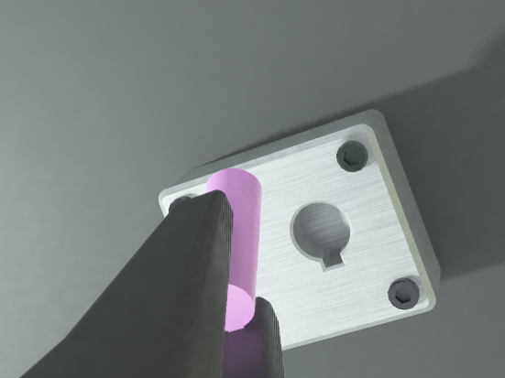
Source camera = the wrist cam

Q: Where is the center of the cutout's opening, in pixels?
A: [320, 231]

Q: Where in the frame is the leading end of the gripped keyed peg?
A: [233, 190]

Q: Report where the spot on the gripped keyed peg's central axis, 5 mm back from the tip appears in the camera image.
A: [232, 207]

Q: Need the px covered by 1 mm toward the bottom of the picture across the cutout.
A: 4.7

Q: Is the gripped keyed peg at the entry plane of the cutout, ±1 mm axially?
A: No

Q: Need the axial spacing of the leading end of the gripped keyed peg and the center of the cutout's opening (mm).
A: 19

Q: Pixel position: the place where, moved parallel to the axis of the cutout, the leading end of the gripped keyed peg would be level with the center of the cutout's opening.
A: [256, 168]

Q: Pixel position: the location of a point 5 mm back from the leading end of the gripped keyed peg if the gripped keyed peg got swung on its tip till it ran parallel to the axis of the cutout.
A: [227, 197]

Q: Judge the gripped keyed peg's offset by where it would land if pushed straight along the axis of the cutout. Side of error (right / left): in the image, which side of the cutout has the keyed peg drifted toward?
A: Left

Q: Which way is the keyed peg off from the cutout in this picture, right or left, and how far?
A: Left, 14 mm

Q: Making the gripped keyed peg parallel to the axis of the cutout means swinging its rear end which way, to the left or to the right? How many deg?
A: 9 degrees left

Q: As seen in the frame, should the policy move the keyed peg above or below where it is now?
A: Below

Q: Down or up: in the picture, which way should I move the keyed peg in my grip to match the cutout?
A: down

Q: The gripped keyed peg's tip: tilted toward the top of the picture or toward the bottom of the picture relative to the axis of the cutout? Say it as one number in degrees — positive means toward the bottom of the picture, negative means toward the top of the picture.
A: -24

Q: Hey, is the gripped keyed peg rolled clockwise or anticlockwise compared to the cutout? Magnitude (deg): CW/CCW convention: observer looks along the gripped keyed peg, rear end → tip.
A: 0 degrees
